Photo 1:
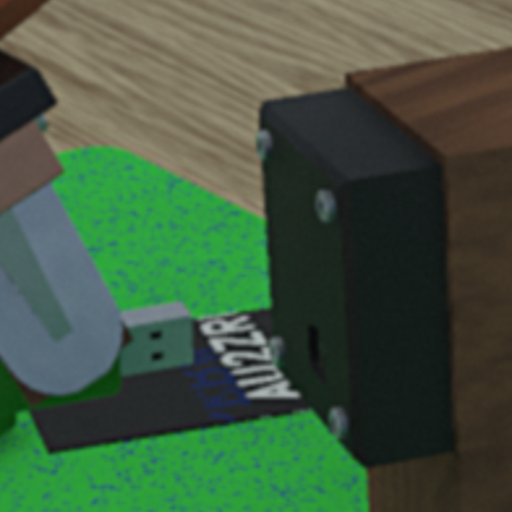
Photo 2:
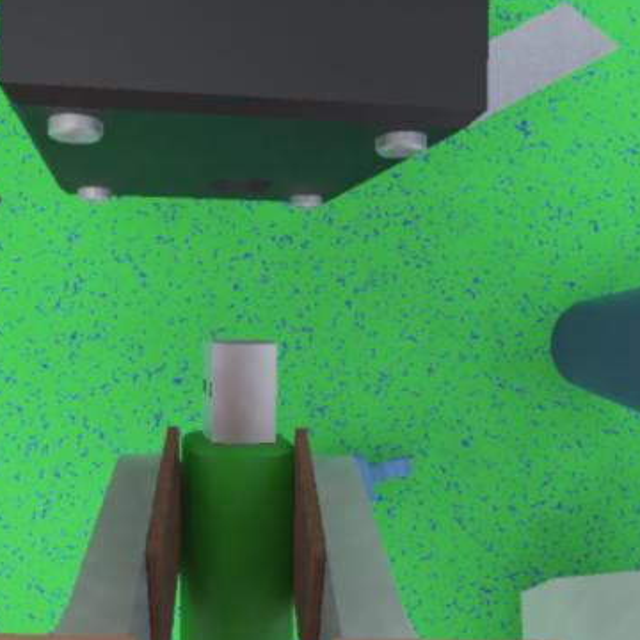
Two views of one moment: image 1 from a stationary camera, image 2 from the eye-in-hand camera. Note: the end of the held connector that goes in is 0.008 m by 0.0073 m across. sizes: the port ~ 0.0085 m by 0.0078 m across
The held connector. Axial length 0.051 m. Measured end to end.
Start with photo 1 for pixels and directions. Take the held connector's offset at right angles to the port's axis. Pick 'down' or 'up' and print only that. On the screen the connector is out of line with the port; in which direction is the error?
up
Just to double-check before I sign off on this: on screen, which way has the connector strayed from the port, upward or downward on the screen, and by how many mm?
Upward, 7 mm
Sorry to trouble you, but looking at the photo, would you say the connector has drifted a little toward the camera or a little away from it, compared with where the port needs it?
toward
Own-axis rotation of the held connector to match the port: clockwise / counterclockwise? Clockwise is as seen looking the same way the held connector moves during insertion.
Counterclockwise
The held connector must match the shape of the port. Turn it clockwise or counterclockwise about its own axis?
Counterclockwise
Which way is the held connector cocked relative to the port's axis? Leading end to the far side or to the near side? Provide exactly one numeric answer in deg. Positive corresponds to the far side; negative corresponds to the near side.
0
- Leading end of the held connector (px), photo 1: (186, 328)
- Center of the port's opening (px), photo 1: (316, 352)
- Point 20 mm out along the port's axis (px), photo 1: (190, 375)
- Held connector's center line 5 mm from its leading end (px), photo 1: (154, 334)
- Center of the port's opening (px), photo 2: (239, 186)
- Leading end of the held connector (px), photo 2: (237, 339)
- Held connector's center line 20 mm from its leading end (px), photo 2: (236, 504)
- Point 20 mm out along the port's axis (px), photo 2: (237, 338)
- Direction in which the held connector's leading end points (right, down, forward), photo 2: [0.01, -1.00, -0.02]
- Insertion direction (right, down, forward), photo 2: [0.01, -1.00, -0.02]
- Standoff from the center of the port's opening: 2.0 cm
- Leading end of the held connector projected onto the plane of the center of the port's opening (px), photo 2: (239, 175)
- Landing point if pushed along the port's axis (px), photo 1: (311, 306)
